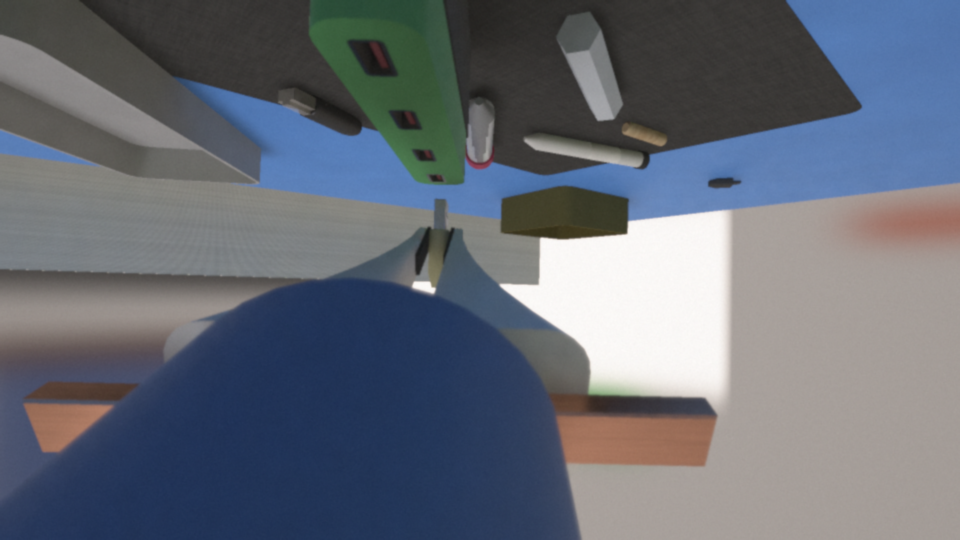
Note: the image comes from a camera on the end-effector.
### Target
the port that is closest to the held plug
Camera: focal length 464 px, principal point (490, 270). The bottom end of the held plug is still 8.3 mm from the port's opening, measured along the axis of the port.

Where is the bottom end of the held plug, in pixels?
(441, 201)

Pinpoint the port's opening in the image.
(436, 178)

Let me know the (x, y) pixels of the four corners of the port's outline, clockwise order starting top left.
(428, 174), (441, 174), (444, 182), (432, 181)

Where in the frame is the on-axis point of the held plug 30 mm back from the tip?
(439, 276)

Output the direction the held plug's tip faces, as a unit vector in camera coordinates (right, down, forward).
[0.03, -1.00, 0.03]

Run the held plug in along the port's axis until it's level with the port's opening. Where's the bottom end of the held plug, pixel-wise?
(442, 180)

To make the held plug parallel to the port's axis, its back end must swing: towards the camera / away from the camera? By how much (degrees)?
0°

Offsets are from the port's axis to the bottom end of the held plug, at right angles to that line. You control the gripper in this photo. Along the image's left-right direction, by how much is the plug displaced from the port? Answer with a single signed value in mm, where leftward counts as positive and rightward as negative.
-2.4 mm

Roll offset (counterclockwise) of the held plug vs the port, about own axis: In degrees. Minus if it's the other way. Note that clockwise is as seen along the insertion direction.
-1
